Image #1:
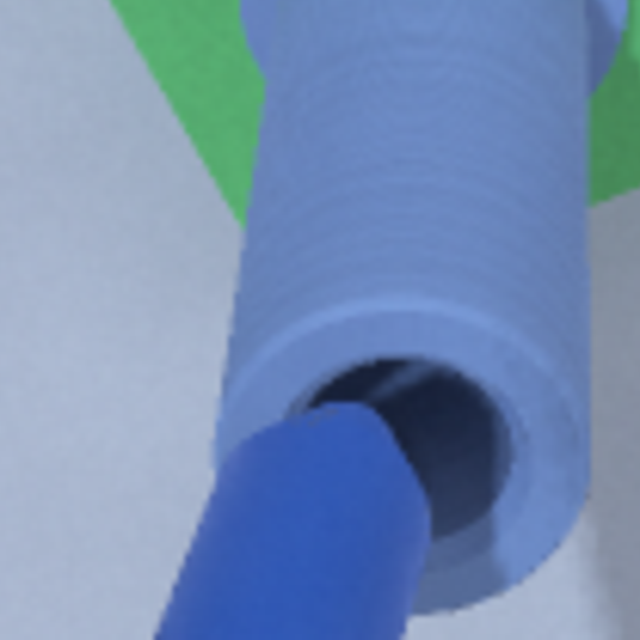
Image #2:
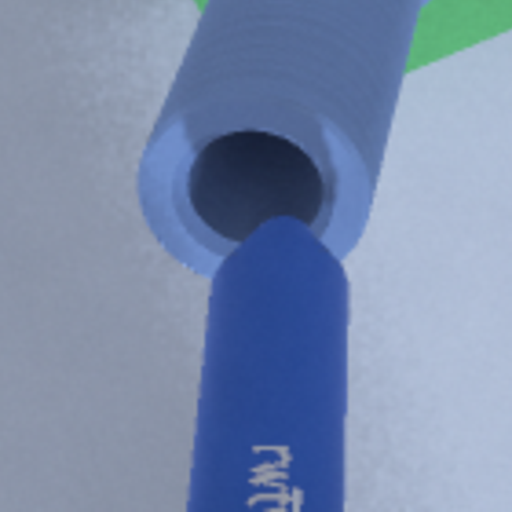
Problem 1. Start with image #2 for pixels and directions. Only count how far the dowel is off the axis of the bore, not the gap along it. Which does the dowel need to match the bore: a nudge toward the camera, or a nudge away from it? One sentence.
It needs a nudge toward the camera.
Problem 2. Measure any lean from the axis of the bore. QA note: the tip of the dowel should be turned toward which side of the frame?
Right
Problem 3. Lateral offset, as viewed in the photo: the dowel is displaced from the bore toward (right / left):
Right
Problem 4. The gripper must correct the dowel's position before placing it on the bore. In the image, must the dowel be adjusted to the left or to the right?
To the left
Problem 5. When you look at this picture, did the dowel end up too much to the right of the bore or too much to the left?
right
